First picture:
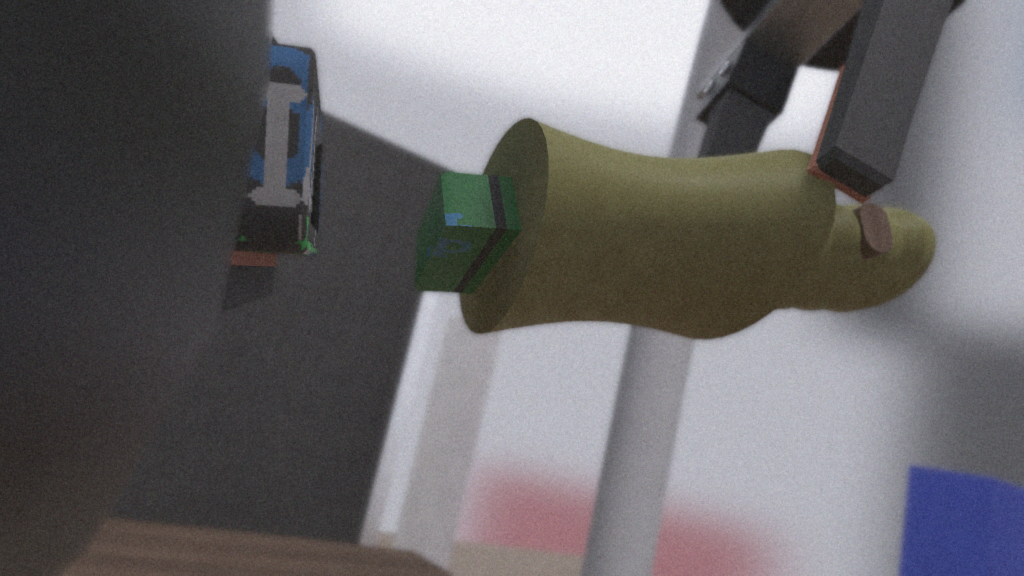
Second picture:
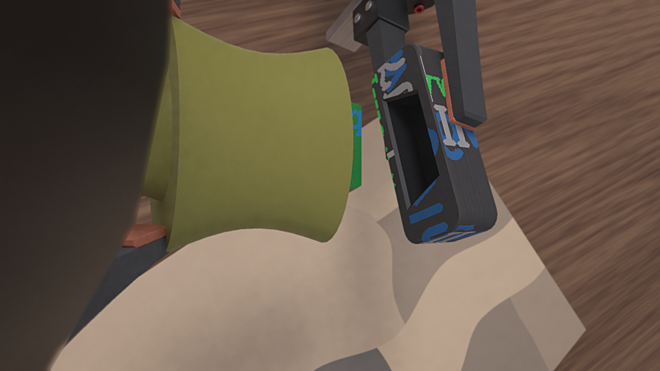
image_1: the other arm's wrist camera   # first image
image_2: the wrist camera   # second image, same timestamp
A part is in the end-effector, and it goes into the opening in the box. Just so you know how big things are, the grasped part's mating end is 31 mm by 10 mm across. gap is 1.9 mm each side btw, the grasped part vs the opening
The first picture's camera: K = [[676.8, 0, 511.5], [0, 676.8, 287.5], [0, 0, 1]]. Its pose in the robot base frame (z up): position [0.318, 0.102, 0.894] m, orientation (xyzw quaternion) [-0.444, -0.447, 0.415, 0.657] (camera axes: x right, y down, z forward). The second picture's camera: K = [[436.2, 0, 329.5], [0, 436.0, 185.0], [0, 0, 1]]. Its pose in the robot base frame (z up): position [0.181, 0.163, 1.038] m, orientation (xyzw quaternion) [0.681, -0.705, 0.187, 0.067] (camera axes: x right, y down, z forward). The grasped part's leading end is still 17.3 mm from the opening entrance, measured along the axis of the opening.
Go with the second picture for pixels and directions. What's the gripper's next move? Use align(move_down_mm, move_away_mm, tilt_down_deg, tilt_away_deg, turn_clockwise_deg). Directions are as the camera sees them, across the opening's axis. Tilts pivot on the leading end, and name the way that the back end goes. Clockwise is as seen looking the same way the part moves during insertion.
align(-3.5, -6.3, -1, 1, -20)

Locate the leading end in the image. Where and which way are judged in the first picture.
(428, 233)

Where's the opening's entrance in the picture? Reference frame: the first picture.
(317, 178)

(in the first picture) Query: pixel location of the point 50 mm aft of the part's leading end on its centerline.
(703, 251)

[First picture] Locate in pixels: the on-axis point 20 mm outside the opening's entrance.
(446, 189)

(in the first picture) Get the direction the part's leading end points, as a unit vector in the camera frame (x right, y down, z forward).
[-0.96, -0.04, -0.28]

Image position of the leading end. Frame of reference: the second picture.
(351, 147)

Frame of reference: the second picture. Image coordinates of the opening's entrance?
(410, 142)

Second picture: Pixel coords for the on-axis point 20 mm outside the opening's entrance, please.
(358, 136)

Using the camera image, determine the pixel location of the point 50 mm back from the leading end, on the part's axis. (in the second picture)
(182, 135)

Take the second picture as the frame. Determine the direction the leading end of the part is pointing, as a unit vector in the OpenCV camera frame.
[0.83, 0.01, 0.56]

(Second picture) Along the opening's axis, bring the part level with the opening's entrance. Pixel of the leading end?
(395, 151)

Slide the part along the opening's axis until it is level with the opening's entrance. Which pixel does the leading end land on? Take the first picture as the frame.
(315, 225)
